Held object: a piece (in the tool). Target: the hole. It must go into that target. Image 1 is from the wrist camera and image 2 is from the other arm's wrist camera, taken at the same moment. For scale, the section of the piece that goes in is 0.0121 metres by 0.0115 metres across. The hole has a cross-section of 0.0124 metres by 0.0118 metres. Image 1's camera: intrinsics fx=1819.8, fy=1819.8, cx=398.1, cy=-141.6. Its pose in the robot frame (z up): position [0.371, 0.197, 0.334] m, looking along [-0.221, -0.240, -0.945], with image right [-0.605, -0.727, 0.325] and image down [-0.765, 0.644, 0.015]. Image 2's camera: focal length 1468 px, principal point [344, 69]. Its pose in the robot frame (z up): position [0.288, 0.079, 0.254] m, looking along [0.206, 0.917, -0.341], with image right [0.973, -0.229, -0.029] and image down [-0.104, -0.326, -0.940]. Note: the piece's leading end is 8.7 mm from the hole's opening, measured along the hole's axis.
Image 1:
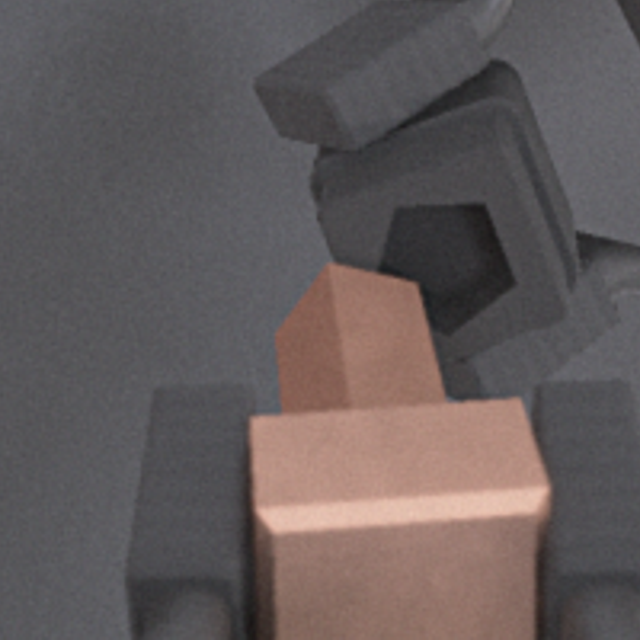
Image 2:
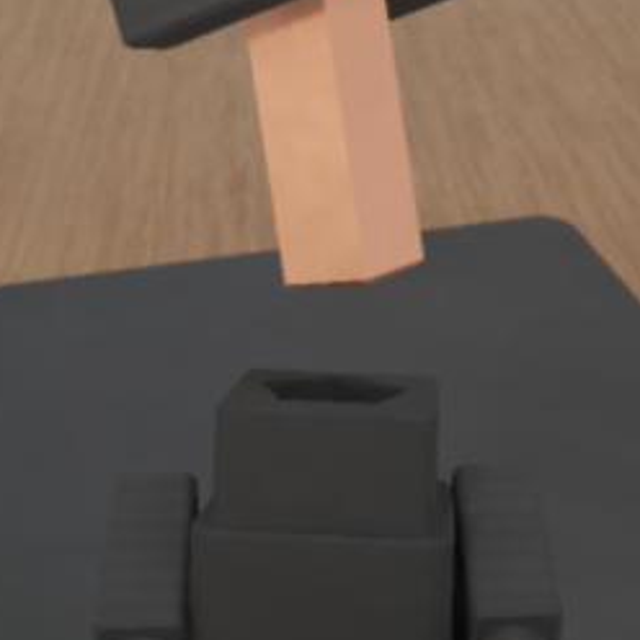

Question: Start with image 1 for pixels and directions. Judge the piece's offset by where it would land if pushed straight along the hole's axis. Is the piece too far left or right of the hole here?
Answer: left
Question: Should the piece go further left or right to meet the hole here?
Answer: right
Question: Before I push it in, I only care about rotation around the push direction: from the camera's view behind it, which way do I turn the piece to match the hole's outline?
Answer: Counterclockwise
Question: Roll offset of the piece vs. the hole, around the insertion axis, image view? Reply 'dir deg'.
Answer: cw 20
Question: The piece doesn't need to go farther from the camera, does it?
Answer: No, it doesn't.
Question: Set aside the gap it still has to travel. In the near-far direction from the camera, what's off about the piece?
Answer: It's too far from the camera.
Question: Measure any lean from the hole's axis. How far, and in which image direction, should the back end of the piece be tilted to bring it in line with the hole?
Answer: 10° to the left
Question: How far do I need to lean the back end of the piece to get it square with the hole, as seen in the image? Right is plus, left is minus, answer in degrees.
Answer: -10°
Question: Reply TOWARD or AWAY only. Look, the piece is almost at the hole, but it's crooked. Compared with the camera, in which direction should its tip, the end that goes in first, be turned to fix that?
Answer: AWAY
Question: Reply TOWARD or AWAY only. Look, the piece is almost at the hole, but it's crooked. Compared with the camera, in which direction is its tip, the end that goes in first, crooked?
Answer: TOWARD
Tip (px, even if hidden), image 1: [353, 326]
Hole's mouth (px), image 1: [443, 264]
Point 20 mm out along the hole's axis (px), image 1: [438, 359]
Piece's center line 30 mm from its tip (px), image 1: [393, 558]
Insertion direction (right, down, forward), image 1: [0.04, -0.13, 0.99]
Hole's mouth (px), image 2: [334, 389]
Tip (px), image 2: [351, 273]
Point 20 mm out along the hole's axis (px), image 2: [341, 142]
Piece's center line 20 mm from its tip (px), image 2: [316, 43]
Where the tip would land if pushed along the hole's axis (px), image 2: [348, 374]
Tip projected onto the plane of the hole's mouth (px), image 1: [360, 287]
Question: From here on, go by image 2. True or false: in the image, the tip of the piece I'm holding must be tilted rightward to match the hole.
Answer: False
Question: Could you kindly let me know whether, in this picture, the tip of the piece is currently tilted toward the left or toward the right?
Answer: The tip is tilted toward the right.
